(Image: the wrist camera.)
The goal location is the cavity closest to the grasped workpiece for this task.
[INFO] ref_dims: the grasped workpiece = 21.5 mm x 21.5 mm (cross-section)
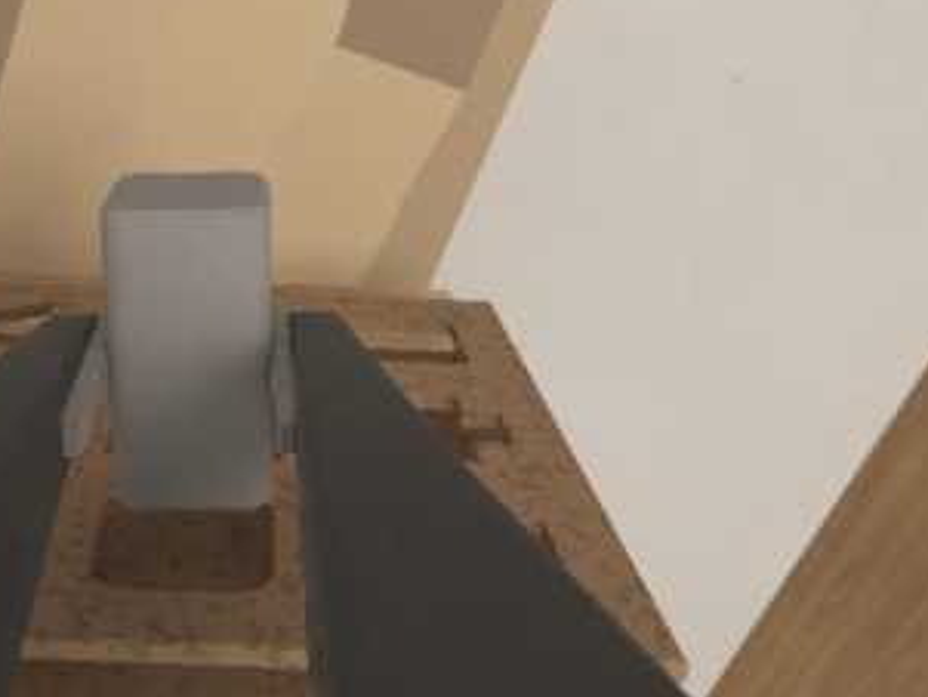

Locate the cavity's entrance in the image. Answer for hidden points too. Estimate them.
[184, 537]

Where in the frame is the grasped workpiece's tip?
[197, 474]

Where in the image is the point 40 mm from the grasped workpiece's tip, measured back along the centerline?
[188, 202]

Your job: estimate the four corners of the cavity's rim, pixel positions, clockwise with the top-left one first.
[106, 487], [273, 494], [275, 595], [82, 587]

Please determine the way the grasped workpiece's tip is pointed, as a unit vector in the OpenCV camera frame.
[0.01, 0.95, 0.31]

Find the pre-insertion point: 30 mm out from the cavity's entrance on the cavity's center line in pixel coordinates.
[189, 337]

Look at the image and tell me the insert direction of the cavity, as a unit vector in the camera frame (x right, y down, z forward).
[-0.04, 0.94, 0.33]

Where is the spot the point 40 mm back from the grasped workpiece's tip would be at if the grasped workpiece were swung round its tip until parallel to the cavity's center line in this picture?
[205, 203]

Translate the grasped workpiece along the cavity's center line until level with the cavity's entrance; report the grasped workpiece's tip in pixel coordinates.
[196, 512]

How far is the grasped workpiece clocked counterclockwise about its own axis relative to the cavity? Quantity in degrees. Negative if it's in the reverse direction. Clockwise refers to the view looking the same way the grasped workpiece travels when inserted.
0

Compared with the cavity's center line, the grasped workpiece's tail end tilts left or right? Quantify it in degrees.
Left, 3°

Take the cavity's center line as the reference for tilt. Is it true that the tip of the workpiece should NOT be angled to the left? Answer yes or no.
no

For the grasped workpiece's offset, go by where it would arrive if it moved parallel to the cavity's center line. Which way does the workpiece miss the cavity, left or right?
right

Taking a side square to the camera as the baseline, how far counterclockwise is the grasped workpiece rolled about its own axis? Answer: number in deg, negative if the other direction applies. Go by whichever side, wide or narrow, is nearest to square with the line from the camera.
-4

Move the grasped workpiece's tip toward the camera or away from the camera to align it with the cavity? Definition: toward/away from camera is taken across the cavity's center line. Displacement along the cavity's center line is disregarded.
Toward
